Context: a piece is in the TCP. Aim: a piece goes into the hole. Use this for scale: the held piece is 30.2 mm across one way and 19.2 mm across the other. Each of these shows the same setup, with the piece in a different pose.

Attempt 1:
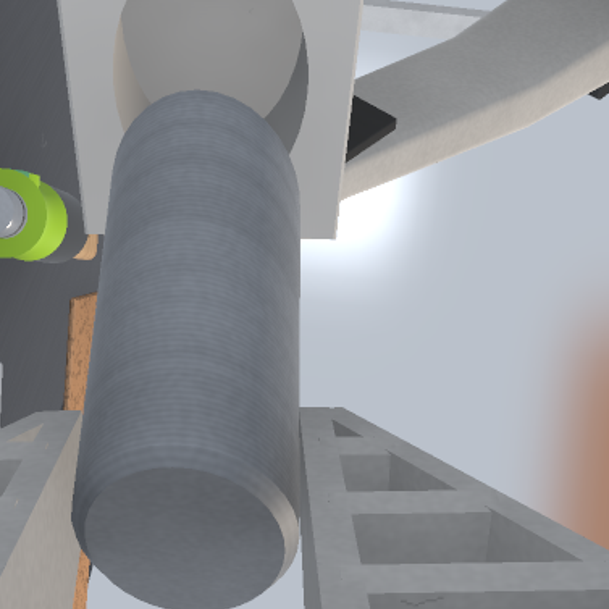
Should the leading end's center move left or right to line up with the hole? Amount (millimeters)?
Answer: 0.1 mm right
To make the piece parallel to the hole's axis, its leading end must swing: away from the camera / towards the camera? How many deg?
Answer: 7° away
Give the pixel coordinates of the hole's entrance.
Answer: (211, 86)

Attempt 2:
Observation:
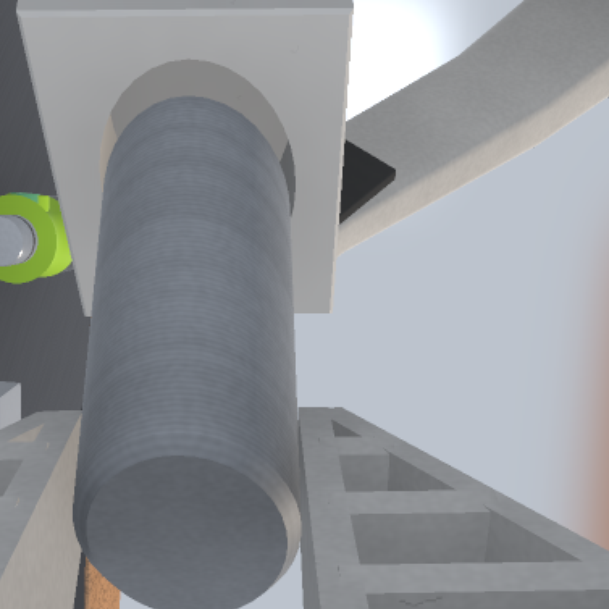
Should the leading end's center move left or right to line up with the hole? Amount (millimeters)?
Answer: 0.0 mm
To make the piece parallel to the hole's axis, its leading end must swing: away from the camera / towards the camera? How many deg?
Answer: 0°
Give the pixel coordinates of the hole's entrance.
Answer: (198, 187)

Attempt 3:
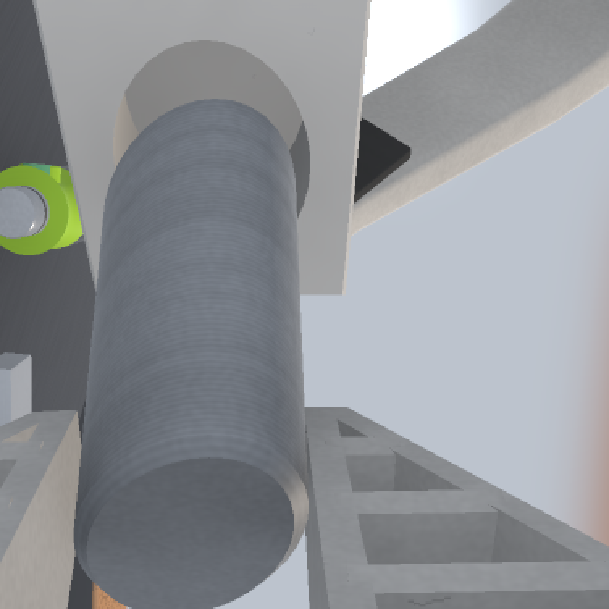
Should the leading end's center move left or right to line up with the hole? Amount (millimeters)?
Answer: 1.3 mm right
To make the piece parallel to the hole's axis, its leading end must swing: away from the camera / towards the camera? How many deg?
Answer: 2° towards
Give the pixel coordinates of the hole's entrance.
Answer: (212, 168)

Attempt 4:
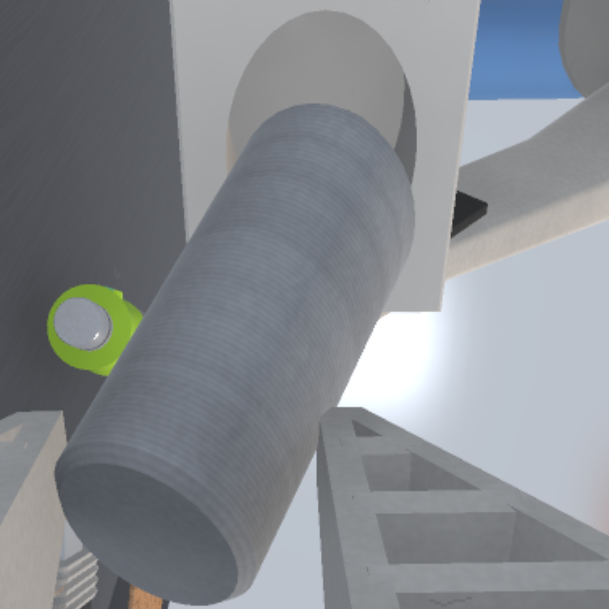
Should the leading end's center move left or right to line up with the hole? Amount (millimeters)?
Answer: 0.0 mm
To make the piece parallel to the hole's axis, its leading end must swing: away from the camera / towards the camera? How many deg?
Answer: 15° away
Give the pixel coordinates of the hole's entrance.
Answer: (320, 158)

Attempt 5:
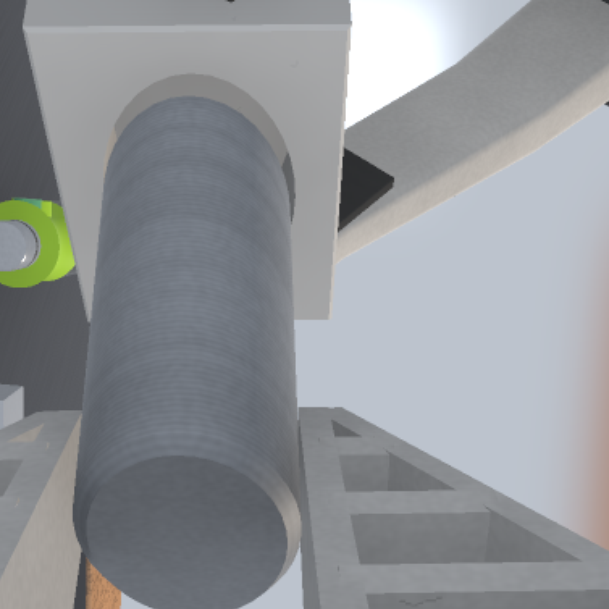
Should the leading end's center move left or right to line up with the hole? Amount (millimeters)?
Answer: 0.2 mm right
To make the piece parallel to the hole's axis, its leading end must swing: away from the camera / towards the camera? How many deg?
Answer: 0°
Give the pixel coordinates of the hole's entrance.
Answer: (200, 197)

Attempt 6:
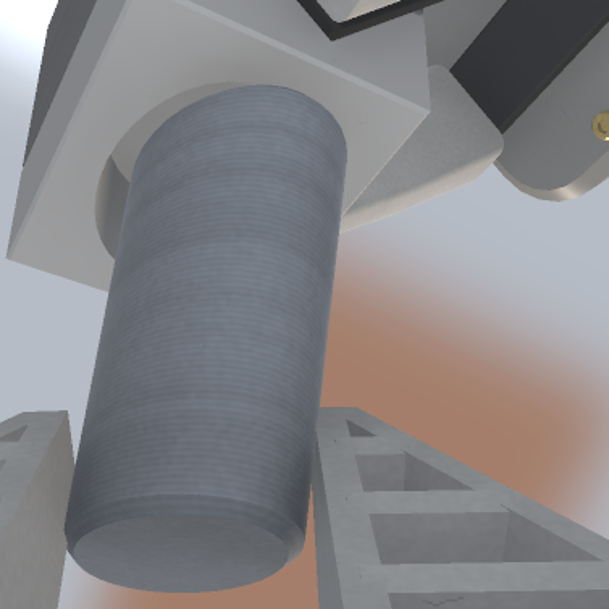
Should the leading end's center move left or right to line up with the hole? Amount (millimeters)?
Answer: 3.6 mm left
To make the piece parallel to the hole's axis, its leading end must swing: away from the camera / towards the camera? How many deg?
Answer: 9° away
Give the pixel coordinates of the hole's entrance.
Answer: (199, 193)

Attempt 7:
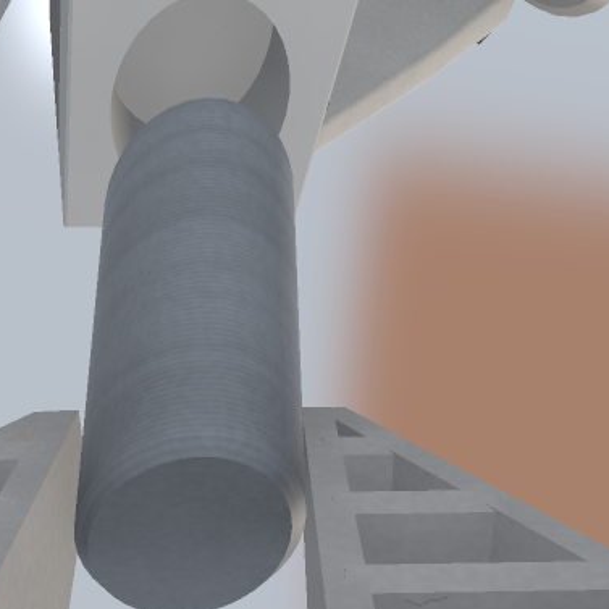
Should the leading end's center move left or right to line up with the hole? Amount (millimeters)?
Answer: 1.8 mm right
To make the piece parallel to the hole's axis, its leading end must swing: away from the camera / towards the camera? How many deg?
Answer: 5° towards
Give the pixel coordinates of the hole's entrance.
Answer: (200, 109)

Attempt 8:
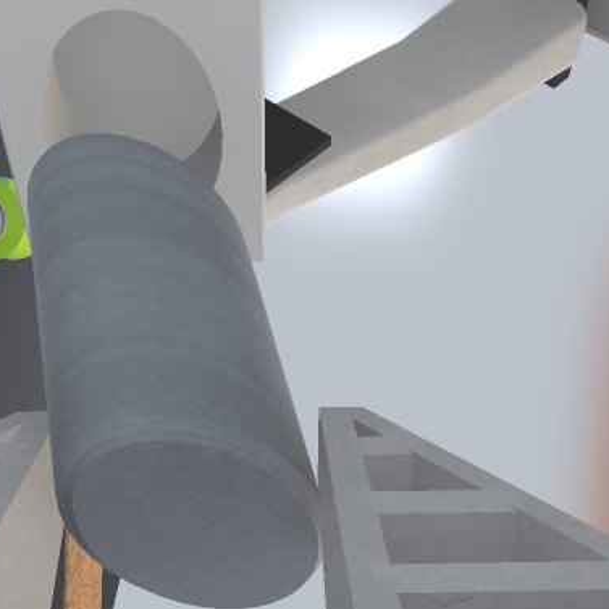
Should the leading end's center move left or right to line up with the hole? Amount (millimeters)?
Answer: 2.0 mm left
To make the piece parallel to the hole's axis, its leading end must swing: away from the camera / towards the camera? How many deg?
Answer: 7° towards
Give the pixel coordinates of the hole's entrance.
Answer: (133, 135)
